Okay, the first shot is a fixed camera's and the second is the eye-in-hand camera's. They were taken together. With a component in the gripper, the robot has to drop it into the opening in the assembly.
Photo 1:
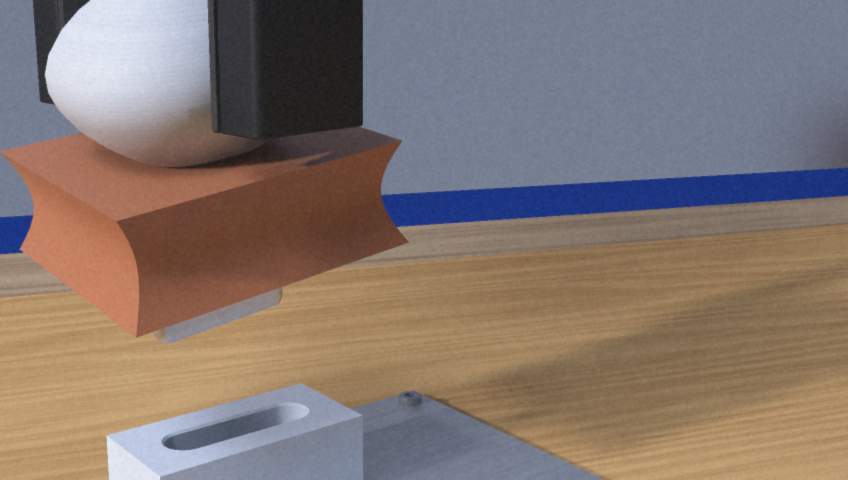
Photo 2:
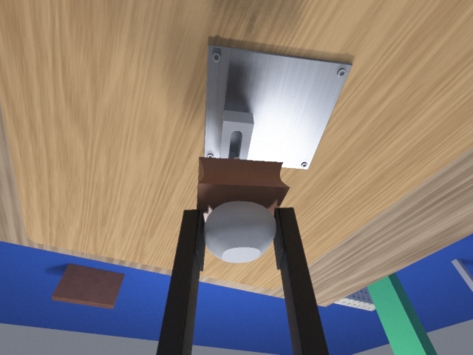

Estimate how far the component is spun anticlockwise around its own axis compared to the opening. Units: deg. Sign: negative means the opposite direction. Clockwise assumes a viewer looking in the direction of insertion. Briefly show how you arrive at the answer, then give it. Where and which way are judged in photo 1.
Across its tip, its midline runs from (160, 340) to (277, 298)
Matched to the opening, that would run from (161, 341) to (276, 298)
So it's rolled about 1° clockwise
Final answer: -1

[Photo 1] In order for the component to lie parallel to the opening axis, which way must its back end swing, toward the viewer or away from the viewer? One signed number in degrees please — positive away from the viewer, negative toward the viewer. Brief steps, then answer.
If it were straight, the component would be seen about 72° from end-on
It's seen about 65° from end-on
Its back end leans 72 - 65 = 7° toward the viewer, so its tip points away from the viewer
Final answer: 7

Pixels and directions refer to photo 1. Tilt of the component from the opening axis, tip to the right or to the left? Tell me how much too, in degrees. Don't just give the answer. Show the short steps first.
Tip at (220, 319)
50 mm back along its center line: (180, 29)
If it were straight, that would be at (211, 23)
The difference has a component of 29.7 px to the left
At about 6.45 px/mm, that's 29.7 / 6.45 = 4.6 mm
Its back end leans asin(4.6 / 50) = 5° that way, so its tip points to the right
Final answer: 5 degrees right

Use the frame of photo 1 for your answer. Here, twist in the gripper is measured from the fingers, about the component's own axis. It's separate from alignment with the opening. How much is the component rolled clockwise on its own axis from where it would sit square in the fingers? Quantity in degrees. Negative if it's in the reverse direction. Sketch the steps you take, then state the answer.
Across its tip, its midline runs from (160, 340) to (277, 298)
Square in the fingers, that would run from (166, 344) to (271, 296)
So it's rolled about 10° clockwise
Final answer: 10

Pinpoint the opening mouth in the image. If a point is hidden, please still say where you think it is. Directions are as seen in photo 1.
(237, 425)

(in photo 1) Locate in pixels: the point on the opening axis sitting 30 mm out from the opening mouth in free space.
(233, 262)

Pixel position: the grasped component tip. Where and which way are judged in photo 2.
(234, 169)

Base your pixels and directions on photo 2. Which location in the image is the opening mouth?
(235, 147)

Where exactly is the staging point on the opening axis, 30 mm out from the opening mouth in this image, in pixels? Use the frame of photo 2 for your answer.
(235, 176)

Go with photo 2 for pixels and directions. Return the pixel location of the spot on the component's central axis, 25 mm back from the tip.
(237, 201)

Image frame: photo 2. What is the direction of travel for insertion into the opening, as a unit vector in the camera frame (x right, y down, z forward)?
[-0.01, -0.68, 0.74]

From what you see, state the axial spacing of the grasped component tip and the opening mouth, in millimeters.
20.3

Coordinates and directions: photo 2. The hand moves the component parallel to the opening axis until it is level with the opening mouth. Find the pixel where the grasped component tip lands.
(234, 150)

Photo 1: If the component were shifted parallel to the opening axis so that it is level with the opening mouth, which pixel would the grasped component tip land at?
(224, 428)

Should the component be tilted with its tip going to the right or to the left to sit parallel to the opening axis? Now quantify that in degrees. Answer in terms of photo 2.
3 degrees right

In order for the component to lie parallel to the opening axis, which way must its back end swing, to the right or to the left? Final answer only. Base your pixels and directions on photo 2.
left
